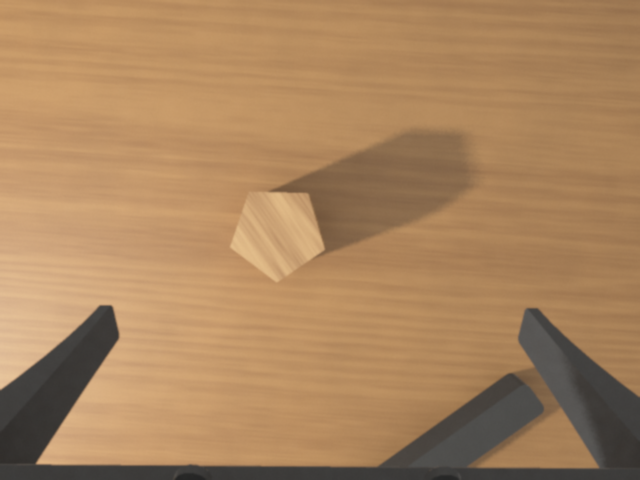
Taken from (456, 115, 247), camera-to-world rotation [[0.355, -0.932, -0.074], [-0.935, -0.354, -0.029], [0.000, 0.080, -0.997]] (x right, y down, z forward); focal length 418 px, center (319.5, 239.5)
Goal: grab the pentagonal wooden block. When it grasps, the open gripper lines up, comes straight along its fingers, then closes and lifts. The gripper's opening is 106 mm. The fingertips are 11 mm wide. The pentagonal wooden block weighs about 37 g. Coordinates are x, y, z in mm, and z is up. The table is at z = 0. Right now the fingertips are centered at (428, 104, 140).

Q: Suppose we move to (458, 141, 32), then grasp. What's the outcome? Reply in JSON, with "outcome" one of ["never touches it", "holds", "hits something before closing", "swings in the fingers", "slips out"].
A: {"outcome": "holds"}

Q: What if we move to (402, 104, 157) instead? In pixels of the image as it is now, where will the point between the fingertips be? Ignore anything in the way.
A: (278, 446)

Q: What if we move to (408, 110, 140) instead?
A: (270, 381)

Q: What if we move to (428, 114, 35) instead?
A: (302, 259)

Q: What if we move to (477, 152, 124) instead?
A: (223, 91)
